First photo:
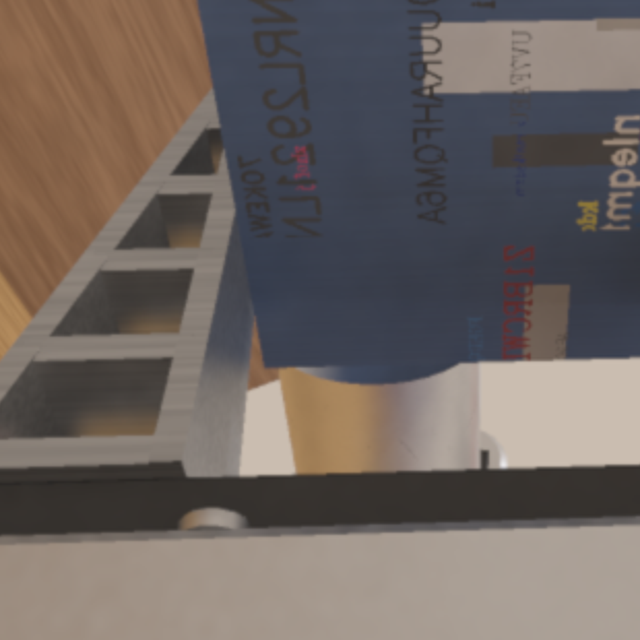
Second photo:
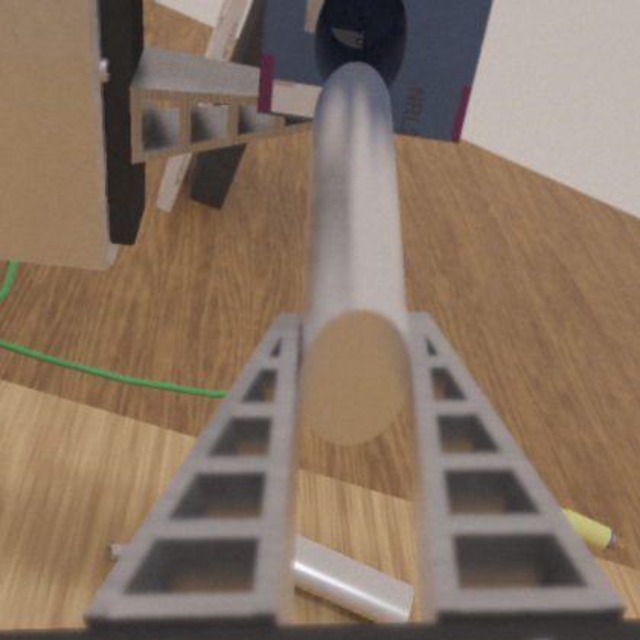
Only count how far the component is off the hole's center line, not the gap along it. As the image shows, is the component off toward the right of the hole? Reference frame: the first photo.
No

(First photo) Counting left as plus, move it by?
-9 mm

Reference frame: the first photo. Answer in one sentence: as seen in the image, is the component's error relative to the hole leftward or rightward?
Its error is leftward.

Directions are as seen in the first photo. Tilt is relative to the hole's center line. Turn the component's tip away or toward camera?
away

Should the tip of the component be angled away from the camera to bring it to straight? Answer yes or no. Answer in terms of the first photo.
yes

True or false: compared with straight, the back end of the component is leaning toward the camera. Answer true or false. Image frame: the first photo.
false
